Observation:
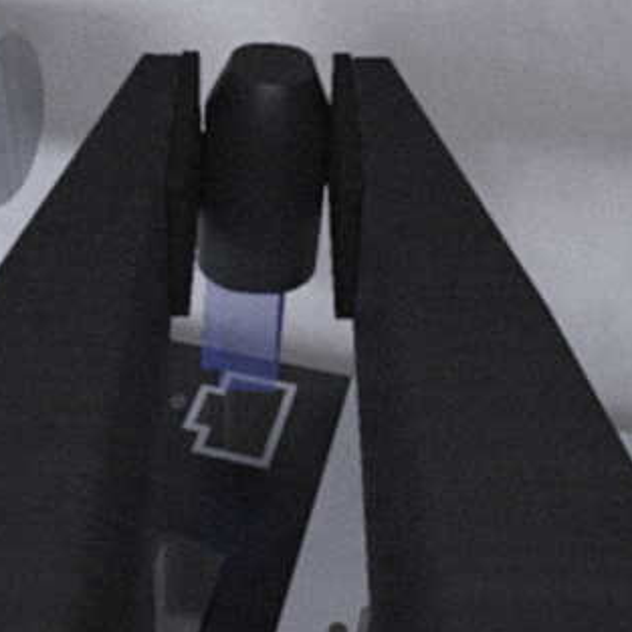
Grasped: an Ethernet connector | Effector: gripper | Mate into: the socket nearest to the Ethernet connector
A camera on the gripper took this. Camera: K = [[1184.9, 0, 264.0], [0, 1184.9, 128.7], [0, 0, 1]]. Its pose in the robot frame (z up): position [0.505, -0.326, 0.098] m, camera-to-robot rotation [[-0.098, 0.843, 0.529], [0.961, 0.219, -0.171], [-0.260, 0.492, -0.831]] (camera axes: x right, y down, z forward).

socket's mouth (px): [246, 417]
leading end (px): [248, 357]
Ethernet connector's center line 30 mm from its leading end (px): [265, 145]
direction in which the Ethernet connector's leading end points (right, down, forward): [-0.07, 0.85, 0.52]
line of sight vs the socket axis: 45.3 degrees
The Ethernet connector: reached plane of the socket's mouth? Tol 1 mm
no
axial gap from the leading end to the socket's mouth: 0.9 cm
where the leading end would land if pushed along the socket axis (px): [246, 415]
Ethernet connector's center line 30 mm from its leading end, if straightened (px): [254, 143]
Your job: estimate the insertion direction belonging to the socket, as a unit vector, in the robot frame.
[1.00, 0.07, 0.00]
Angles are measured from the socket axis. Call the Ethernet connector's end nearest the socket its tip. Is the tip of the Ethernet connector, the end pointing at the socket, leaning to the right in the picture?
No
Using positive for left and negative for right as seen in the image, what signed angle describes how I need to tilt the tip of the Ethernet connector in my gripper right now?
-2.3°
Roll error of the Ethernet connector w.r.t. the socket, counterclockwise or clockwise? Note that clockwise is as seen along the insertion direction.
counterclockwise
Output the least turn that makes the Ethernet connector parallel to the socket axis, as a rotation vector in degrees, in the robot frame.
[0, 0, 2]
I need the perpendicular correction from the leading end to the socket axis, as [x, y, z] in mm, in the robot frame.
[0.0, 0.0, 0.4]
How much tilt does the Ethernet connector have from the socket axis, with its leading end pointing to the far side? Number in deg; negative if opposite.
0.6
